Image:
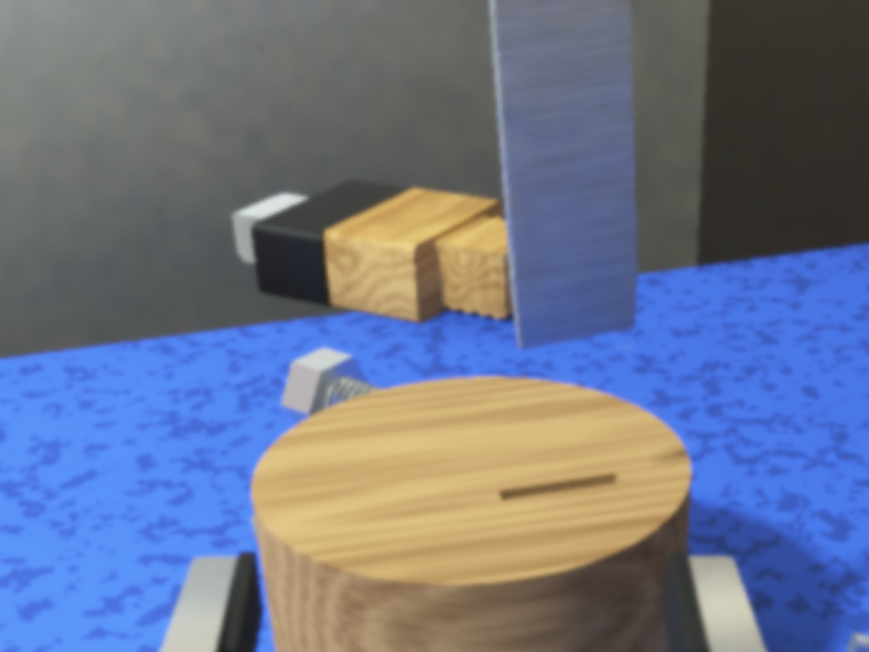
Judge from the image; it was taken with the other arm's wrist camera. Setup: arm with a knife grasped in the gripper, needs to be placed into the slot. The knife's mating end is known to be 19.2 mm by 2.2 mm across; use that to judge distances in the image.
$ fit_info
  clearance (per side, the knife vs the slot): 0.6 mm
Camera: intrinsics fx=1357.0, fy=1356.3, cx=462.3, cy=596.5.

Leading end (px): (577, 338)
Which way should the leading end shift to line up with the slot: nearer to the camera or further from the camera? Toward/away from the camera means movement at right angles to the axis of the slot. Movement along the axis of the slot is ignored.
Further
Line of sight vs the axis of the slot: 61 deg
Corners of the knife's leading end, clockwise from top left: (518, 348), (632, 325), (635, 328), (521, 350)
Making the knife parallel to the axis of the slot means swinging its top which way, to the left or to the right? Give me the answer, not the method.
Right
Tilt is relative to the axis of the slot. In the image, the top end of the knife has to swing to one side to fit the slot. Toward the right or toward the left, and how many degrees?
Toward the right, 3°
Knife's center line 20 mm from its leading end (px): (570, 207)
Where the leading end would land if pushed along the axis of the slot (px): (577, 495)
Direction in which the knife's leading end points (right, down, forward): [0.09, 0.85, 0.52]
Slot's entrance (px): (560, 486)
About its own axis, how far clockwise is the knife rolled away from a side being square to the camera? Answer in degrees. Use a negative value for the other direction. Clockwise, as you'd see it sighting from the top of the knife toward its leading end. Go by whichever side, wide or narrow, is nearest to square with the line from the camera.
-20
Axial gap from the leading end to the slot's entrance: 27 mm
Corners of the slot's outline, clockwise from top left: (498, 491), (615, 473), (621, 482), (502, 500)
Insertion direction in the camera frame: [0.05, 0.84, 0.54]
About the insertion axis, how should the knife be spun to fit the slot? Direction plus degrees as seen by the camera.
CW 4°
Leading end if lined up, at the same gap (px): (558, 331)
